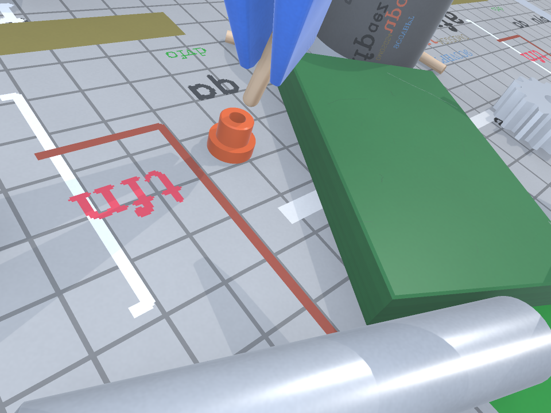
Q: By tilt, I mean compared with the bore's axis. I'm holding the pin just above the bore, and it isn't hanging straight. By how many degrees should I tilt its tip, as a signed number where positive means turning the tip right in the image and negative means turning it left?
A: 8°
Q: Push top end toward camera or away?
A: away
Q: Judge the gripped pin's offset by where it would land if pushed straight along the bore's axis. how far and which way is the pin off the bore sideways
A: 1.9 mm right
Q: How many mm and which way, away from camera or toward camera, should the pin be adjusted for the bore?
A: 1.2 mm toward the camera.
